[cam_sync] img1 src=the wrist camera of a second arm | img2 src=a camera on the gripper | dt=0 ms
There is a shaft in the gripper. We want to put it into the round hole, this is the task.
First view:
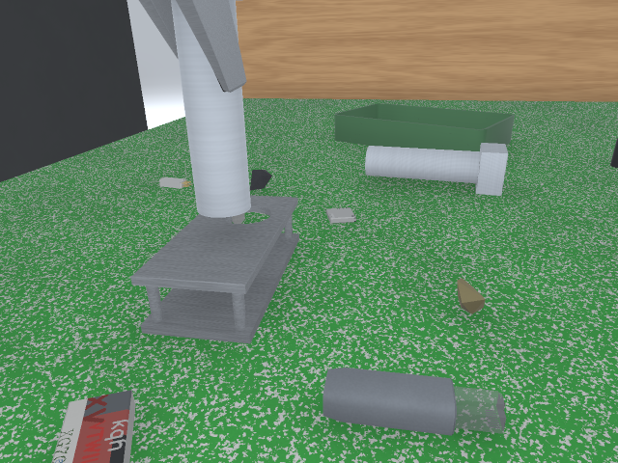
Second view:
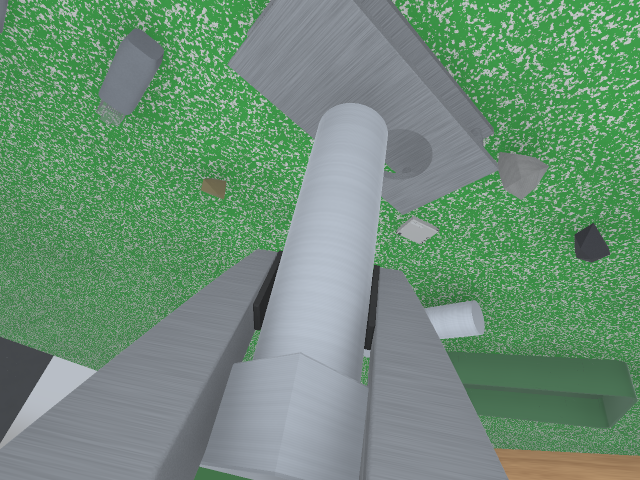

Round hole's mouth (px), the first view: (246, 214)
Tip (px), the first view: (224, 208)
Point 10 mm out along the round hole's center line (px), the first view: (245, 197)
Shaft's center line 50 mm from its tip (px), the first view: (213, 101)
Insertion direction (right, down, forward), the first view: [0.02, 0.92, 0.40]
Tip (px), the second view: (352, 133)
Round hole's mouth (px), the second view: (398, 156)
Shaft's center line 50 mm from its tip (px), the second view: (331, 243)
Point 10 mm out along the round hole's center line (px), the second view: (397, 172)
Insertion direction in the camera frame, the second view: [0.19, -0.80, 0.58]
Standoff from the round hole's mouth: 14 mm
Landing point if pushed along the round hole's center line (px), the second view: (357, 111)
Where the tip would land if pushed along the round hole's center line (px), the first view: (227, 234)

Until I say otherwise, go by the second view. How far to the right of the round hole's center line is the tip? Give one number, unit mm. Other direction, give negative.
-19

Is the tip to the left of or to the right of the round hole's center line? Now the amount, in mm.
Left, 19 mm

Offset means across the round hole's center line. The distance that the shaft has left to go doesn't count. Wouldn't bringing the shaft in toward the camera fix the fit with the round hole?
No

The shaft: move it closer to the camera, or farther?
Farther
